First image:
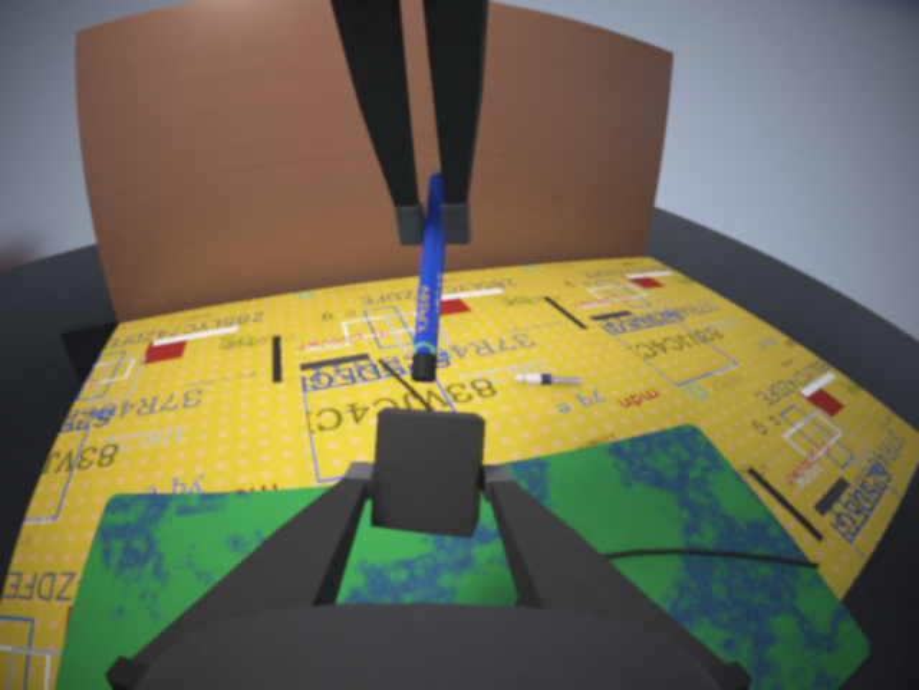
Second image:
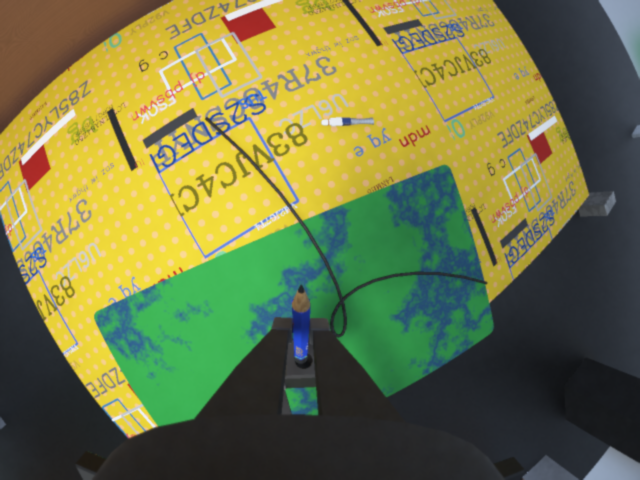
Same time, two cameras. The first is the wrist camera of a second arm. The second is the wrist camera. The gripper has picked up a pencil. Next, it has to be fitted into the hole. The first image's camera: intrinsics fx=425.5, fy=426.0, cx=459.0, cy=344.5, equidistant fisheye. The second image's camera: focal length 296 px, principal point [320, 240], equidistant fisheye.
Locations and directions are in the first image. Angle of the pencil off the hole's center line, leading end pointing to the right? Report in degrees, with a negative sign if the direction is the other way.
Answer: +0.2

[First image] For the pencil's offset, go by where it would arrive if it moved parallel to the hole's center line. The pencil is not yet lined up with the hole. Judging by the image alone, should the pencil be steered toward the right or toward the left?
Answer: Toward the right

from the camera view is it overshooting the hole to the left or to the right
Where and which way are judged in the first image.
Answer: to the left
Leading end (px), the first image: [423, 381]
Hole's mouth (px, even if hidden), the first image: [427, 410]
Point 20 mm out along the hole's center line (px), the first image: [431, 360]
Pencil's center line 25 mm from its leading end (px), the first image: [427, 319]
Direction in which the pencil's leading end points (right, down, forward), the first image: [-0.06, 0.98, -0.19]
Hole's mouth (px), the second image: [303, 360]
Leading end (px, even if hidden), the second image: [300, 357]
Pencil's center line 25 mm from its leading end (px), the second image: [300, 347]
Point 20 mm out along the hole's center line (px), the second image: [304, 352]
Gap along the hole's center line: 11.2 mm
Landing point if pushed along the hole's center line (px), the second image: [300, 361]
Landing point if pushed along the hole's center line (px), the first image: [421, 410]

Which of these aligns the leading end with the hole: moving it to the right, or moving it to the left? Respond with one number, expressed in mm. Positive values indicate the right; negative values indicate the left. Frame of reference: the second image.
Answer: +2.4

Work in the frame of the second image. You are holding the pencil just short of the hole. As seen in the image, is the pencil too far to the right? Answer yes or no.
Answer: No
